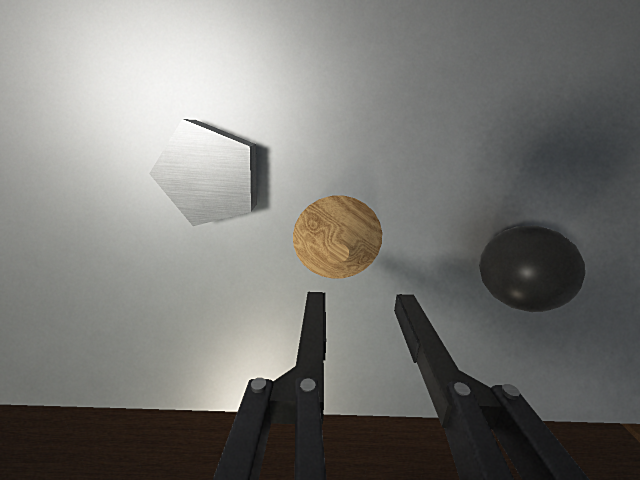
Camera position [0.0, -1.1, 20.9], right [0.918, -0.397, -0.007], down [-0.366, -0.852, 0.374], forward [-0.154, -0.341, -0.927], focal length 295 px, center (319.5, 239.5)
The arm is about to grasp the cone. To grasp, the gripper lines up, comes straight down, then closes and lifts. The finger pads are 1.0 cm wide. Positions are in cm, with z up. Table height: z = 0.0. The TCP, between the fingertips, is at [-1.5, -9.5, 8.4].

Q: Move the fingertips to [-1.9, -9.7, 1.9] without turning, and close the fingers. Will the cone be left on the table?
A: Yes.

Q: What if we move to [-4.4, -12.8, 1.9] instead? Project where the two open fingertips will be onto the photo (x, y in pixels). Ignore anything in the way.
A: [305, 297] and [351, 299]

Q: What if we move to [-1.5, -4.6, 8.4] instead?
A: [281, 212] and [360, 214]

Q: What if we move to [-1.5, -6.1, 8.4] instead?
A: [295, 241] and [371, 243]

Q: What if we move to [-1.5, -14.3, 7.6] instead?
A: [357, 356] and [417, 358]

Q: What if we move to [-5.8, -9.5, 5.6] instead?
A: [260, 297] and [317, 298]

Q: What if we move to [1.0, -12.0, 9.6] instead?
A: [393, 337] and [466, 339]

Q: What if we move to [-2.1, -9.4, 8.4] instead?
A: [313, 301] and [383, 303]

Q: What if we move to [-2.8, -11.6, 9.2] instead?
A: [317, 349] and [386, 350]
